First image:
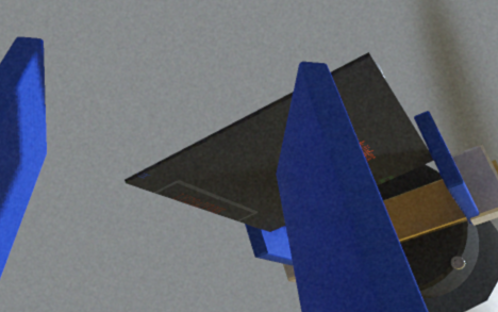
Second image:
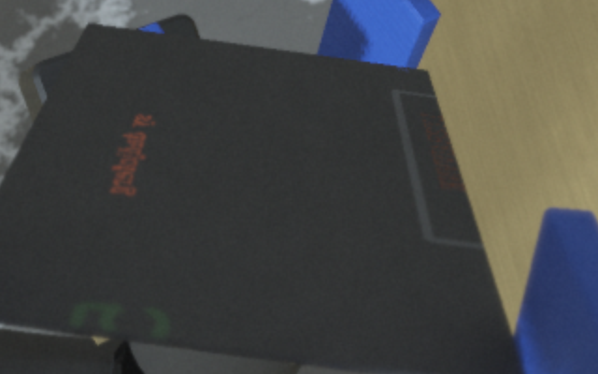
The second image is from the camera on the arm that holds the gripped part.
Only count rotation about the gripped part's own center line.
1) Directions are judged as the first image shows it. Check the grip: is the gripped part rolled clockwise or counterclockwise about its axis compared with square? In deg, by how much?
3° counterclockwise
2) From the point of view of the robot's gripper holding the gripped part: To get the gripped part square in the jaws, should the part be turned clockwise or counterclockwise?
Counterclockwise
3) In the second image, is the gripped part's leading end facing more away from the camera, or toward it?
Away
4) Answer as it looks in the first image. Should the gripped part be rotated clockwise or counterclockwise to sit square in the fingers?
Clockwise
